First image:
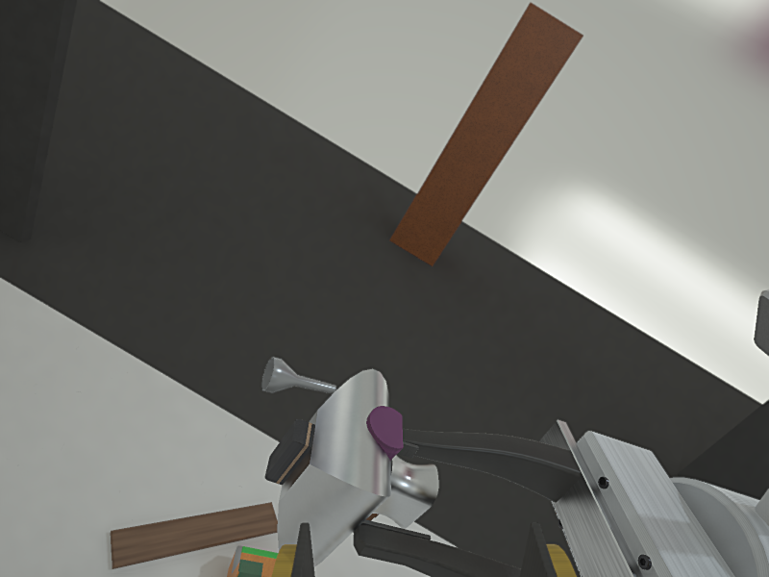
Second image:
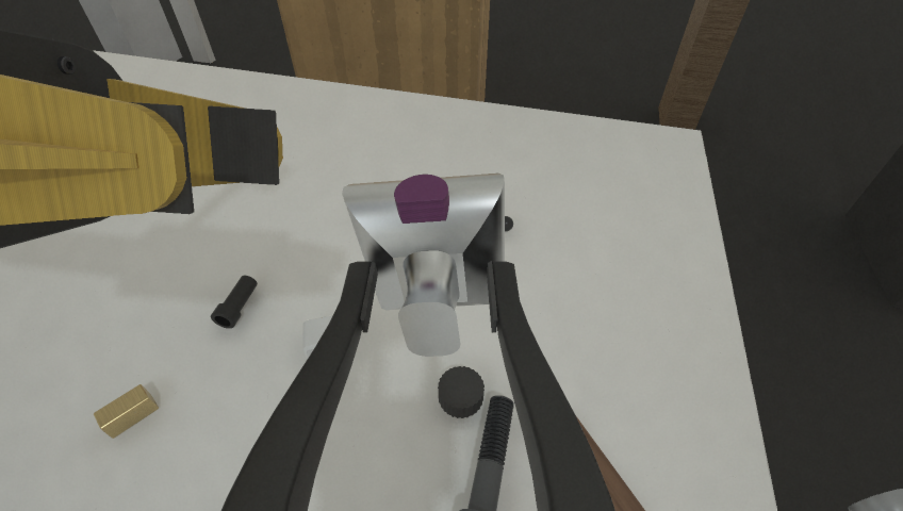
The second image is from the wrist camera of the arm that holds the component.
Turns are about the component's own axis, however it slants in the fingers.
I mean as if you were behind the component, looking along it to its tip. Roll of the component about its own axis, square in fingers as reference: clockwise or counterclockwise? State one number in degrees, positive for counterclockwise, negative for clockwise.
5
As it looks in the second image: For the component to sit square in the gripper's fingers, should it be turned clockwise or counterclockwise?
clockwise
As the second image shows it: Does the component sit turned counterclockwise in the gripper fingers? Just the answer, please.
yes
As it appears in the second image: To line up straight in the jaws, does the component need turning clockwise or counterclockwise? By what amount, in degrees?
5° clockwise
